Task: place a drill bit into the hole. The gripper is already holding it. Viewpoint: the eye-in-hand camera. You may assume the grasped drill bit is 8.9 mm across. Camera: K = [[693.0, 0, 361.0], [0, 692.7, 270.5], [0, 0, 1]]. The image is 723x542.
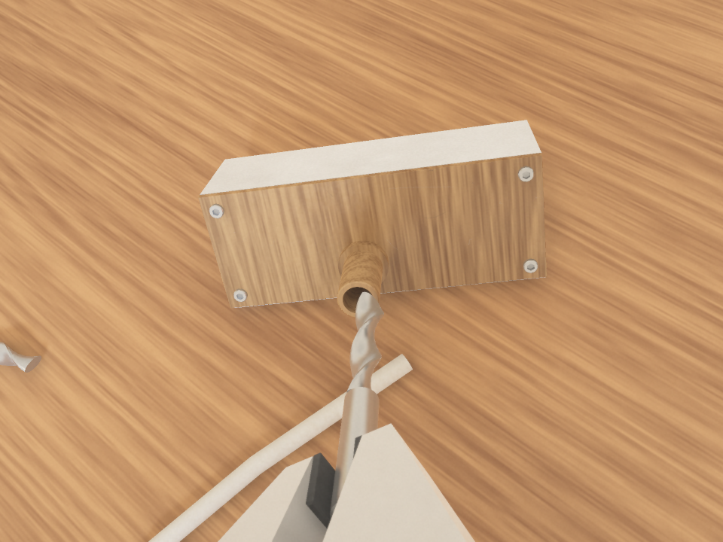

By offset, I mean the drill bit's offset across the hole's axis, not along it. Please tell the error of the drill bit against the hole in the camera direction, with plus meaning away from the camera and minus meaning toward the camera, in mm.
-3.9 mm

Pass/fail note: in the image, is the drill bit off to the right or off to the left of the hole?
Off to the right

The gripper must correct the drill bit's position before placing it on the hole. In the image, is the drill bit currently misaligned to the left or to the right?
To the right
